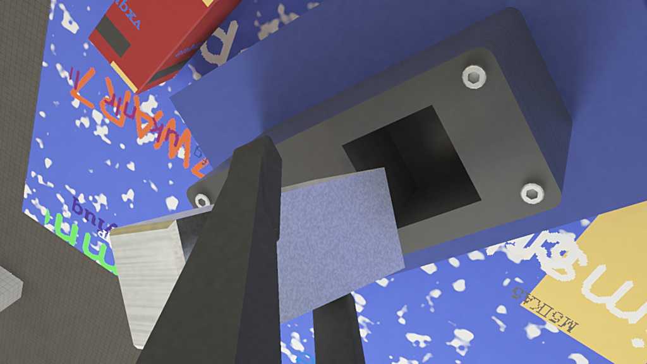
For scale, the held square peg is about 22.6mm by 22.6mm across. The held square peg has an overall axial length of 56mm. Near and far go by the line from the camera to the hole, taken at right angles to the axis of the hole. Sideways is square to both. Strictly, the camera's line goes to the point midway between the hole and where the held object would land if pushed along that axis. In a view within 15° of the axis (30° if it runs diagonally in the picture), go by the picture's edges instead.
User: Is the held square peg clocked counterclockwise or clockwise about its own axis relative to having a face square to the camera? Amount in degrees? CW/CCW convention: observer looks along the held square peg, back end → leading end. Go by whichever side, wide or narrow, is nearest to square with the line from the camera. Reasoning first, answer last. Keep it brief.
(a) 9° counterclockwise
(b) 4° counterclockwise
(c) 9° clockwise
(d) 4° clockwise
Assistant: Across its leading end, its midline runs from x=351, y=177 to x=368, y=262
Square to the camera, that would run from x=346, y=179 to x=373, y=261
So it's rolled about 9° clockwise
=> c
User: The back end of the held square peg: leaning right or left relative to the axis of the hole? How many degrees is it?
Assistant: left, 23°
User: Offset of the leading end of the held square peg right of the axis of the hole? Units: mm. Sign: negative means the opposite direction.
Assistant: -3.1
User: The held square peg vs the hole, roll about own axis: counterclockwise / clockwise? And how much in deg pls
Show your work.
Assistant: Across its leading end, its midline runs from x=351, y=177 to x=368, y=262
Matched to the hole, that would run from x=346, y=179 to x=373, y=262
So it's rolled about 8° clockwise
=> clockwise, 8°
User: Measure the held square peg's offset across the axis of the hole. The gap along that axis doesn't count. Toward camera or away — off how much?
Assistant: 10.7 mm away from the camera.
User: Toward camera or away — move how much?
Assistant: 10.7 mm toward the camera.
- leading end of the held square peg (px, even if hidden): x=359, y=220
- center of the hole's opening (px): x=409, y=172
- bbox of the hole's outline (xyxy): [341, 104, 481, 231]
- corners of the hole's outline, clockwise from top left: x=341, y=145, x=432, y=104, x=481, y=200, x=390, y=231
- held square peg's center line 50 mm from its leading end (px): x=177, y=281
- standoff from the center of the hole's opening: 13.5 mm
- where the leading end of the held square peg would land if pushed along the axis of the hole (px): x=378, y=195
